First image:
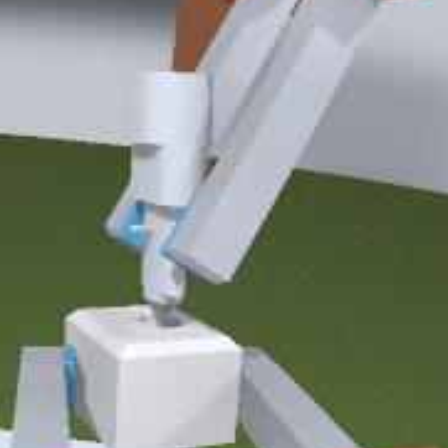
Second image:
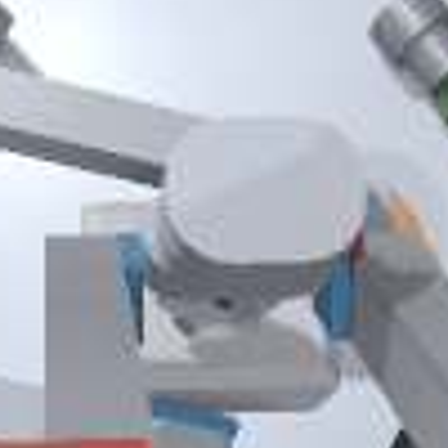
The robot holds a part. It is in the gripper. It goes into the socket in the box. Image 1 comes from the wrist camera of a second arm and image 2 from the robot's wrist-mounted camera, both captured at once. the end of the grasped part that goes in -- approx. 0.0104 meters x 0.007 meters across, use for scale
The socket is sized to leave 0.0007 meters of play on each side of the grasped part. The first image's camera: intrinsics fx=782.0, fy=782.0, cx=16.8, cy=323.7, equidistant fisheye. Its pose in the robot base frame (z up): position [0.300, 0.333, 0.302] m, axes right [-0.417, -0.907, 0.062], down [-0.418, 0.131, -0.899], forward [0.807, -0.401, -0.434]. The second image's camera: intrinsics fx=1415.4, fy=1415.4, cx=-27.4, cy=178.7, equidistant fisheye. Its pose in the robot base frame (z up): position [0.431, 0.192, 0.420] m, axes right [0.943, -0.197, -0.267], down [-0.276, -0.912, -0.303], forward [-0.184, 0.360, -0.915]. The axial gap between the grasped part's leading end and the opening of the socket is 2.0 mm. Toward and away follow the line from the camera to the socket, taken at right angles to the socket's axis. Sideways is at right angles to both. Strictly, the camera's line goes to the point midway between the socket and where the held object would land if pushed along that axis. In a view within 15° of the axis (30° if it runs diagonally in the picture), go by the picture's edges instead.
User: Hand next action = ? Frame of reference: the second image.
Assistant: It's lined up and straight, so guide it straight in.
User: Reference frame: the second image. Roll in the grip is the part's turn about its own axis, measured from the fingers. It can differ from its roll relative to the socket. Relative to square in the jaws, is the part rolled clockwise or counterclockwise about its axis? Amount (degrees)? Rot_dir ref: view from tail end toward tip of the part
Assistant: 0.0 degrees
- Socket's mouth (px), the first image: [161, 321]
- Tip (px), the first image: [161, 312]
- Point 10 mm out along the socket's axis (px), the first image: [162, 275]
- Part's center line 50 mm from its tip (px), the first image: [169, 77]
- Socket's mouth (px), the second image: [213, 309]
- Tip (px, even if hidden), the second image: [215, 305]
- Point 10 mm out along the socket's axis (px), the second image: [221, 290]
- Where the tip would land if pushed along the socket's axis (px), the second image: [213, 309]
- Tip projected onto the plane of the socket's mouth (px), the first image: [160, 321]
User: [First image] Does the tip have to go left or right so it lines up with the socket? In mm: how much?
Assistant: 0 mm
